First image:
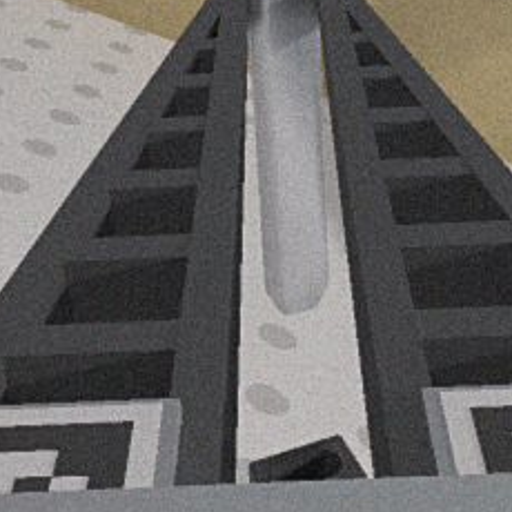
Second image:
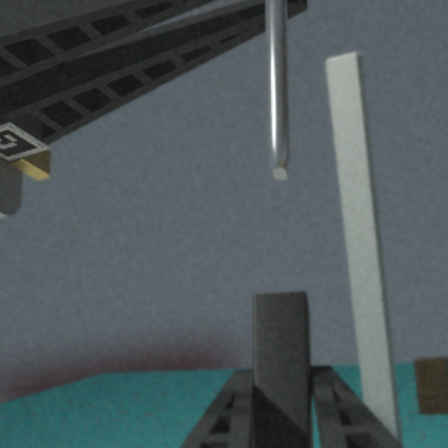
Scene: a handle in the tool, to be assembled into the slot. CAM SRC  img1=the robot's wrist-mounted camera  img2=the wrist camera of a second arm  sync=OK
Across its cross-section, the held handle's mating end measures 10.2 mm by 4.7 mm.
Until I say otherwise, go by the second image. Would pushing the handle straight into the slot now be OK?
Yes. It's lined up and straight, so slide it straight in.
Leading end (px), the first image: [298, 306]
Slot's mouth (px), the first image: [307, 468]
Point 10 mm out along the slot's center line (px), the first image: [304, 416]
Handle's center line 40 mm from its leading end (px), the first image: [285, 60]
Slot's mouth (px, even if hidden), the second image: [282, 303]
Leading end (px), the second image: [279, 174]
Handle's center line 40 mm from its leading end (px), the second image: [276, 15]
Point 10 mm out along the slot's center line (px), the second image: [281, 258]
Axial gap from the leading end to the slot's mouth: 30 mm
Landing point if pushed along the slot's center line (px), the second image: [282, 303]
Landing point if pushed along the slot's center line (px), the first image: [307, 468]
